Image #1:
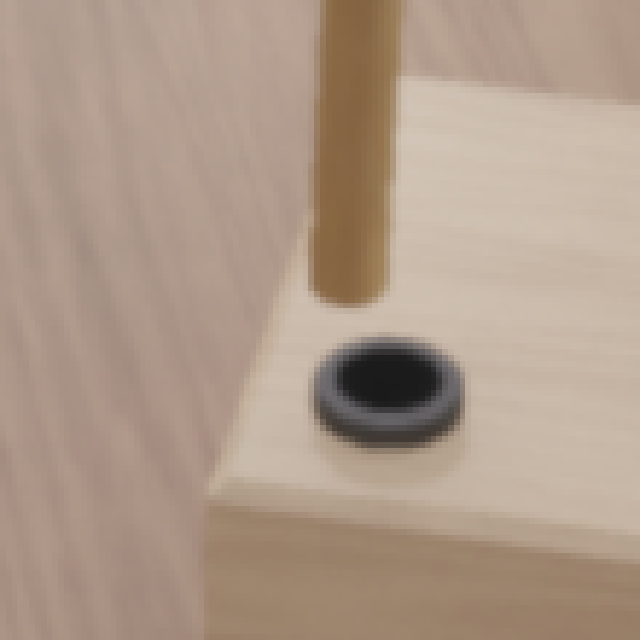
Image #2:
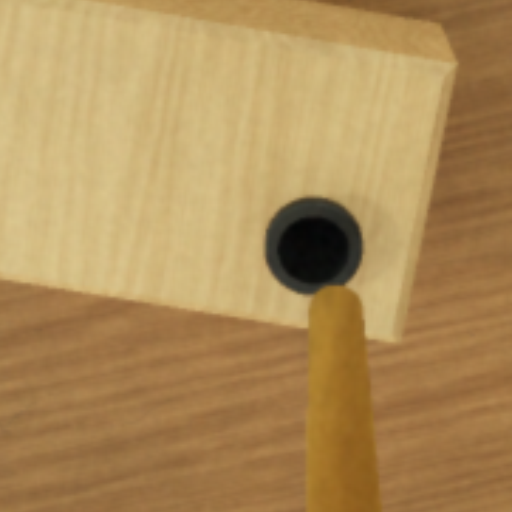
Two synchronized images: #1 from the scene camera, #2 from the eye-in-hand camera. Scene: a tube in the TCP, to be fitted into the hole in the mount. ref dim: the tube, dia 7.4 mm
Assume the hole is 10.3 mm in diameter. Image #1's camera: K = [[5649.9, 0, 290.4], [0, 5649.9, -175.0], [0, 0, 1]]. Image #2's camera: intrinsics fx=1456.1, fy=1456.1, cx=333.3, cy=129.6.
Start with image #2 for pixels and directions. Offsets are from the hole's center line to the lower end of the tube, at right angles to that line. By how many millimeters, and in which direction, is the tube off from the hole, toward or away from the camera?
4.0 mm away from the camera
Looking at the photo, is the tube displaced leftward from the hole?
No
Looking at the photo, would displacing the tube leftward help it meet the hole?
Yes
